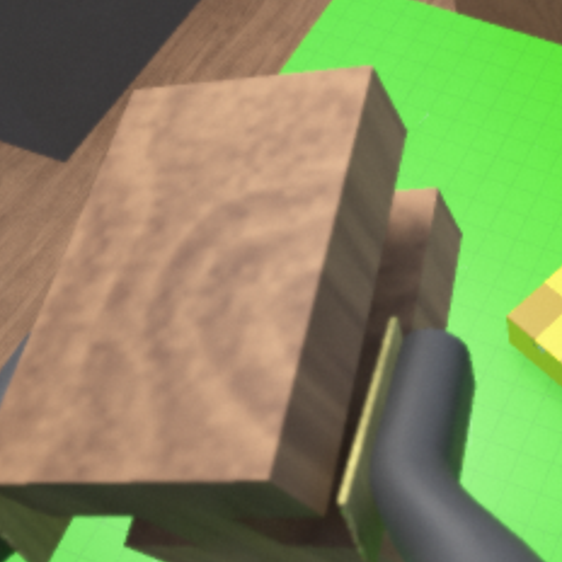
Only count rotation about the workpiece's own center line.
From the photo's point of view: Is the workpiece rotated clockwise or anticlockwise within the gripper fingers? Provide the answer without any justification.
anticlockwise
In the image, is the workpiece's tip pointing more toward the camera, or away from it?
away
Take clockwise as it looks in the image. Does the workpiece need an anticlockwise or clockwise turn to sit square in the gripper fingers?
clockwise
